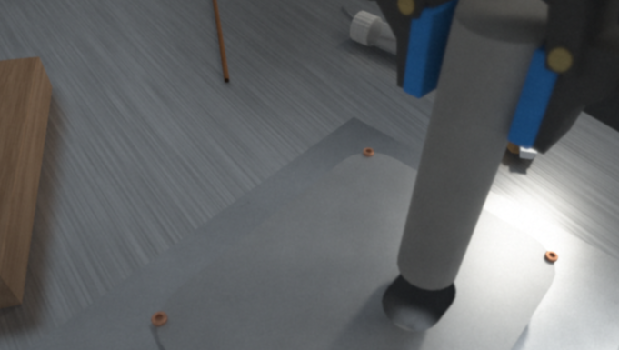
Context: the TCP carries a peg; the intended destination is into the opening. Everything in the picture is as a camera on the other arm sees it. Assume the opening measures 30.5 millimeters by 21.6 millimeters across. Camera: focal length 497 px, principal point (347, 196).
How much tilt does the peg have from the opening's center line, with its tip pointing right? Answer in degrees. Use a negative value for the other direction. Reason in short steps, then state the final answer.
Tip at (429, 254)
50 mm back along its center line: (465, 137)
If it were straight, that would be at (462, 141)
The difference has a component of 2.1 px right
At about 3.79 px/mm, that's 2.1 / 3.79 = 0.6 mm
Its tail end leans asin(0.6 / 50) = 1° that way, so its tip points left
Answer: -1
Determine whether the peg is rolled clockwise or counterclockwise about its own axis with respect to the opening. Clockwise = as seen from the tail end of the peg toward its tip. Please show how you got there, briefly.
Across its tip, its midline runs from (400, 246) to (459, 263)
Matched to the opening, that would run from (405, 238) to (456, 271)
So it's rolled about 22° counterclockwise
Answer: counterclockwise
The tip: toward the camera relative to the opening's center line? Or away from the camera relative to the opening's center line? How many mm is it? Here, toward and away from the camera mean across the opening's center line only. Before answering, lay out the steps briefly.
Tip at (429, 254), opening at (419, 295)
Gap along the axis ≈ 16.5 mm
Pushed straight in, it lands at (421, 282)
Its miss has a component of 13.2 px away from the camera
Scale that way ≈ 2.29 px/mm
Offset = 13.2 / 2.29 = 5.8 mm
Answer: away, 5.8 mm
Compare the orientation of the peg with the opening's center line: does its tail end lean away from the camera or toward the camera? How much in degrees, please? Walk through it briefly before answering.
Tip at (429, 254)
50 mm back along its center line: (465, 137)
If it were straight, that would be at (462, 141)
The difference has a component of 4.2 px away from the camera
At about 2.3 px/mm, that's 4.2 / 2.3 = 1.8 mm
Its tail end leans asin(1.8 / 50) = 2° that way, so its tip points toward the camera
Answer: away, 2°
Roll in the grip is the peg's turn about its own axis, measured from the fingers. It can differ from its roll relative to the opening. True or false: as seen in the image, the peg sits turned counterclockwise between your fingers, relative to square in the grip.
True
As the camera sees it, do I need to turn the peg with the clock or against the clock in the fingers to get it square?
with
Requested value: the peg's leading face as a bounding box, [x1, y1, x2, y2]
[397, 223, 461, 289]
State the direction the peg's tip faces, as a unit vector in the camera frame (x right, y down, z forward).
[-0.08, 0.71, 0.70]
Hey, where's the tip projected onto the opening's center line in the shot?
(427, 267)
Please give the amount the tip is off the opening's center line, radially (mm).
5.8 mm
